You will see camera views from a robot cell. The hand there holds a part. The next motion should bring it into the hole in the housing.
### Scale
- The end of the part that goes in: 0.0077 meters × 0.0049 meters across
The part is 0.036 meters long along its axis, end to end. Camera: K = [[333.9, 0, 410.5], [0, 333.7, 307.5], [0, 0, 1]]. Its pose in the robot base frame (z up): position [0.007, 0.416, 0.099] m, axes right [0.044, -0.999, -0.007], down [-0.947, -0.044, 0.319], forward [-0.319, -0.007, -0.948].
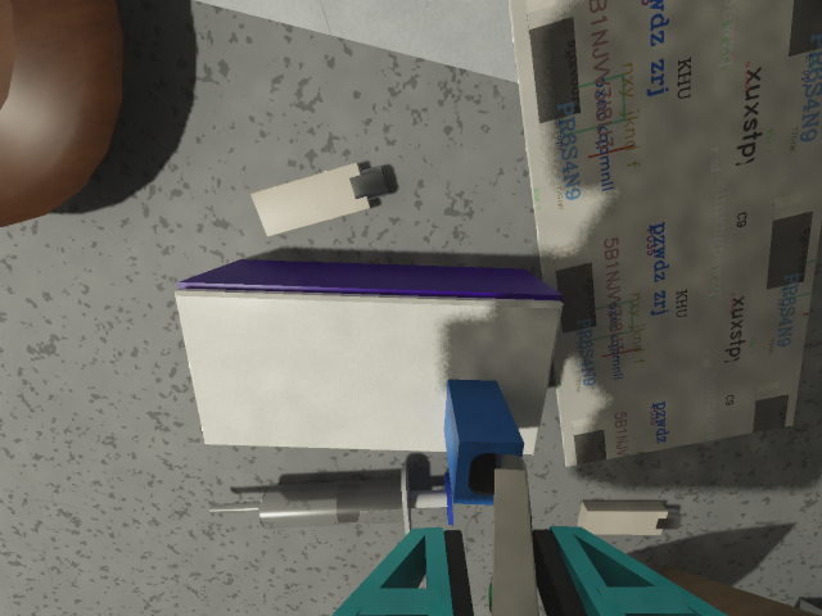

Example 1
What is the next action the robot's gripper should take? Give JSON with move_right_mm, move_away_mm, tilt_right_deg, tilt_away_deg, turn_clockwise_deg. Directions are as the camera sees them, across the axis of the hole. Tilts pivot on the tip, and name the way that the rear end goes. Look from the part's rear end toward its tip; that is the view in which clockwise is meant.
{"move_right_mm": -4.0, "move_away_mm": 2.5, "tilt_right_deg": 13, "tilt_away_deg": 5, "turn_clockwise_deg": 11}

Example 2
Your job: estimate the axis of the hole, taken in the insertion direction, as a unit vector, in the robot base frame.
[0.00, 0.00, -1.00]

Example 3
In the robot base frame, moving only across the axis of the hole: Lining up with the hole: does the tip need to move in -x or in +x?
-x

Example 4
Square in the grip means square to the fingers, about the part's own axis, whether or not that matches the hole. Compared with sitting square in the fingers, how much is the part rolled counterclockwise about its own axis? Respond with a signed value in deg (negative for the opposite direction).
7.3

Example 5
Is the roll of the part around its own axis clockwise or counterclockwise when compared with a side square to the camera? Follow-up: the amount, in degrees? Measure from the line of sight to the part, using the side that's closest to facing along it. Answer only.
Counterclockwise, 2.0°

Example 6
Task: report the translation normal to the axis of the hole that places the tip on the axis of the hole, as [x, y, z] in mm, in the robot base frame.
[-3.8, 2.9, 0.0]
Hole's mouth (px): x=487, y=474
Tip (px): x=511, y=473
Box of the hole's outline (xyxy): [470, 454, 505, 493]
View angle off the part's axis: 42.6°
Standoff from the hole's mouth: 0.0033 m
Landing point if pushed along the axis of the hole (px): x=506, y=458
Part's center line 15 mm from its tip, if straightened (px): x=545, y=569
